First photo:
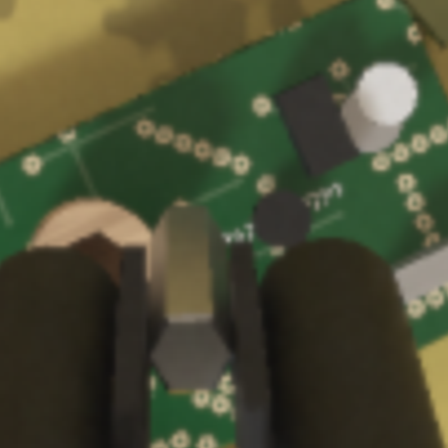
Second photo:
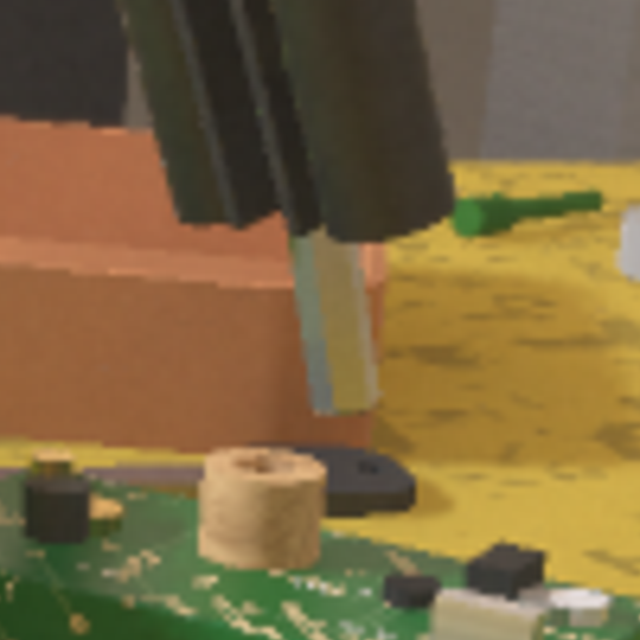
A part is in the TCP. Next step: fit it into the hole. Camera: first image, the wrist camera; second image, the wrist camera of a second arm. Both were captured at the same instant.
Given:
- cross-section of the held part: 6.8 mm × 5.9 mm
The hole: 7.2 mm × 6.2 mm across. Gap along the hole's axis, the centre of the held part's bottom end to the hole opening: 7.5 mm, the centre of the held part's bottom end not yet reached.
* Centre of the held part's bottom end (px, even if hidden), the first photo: (187,237)
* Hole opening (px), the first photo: (95,269)
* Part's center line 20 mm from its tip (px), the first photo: (189,303)
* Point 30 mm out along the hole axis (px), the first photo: (119,297)
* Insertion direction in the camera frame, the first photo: [-0.12, 0.09, 0.99]
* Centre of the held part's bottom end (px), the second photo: (346,407)
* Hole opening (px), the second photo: (265,465)
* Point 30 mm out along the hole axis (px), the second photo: (289,162)
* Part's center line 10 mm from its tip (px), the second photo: (333,308)
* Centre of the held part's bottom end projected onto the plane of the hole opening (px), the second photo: (340,481)
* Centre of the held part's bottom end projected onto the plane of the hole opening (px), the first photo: (178,233)

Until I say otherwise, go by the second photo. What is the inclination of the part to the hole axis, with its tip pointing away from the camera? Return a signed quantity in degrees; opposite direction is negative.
3.2

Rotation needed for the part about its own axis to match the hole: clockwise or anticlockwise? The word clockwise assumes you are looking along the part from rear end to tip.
Anticlockwise

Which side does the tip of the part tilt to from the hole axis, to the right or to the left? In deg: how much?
12.6° right

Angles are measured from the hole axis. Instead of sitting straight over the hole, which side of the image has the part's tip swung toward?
Right

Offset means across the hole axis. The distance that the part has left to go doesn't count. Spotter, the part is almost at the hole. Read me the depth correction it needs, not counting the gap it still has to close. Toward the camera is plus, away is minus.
-3.9 mm

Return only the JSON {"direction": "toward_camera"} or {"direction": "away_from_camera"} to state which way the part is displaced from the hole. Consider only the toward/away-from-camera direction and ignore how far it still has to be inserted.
{"direction": "toward_camera"}

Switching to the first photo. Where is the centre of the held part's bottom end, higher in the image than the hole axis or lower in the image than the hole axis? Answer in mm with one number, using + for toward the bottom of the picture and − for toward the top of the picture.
-3.2
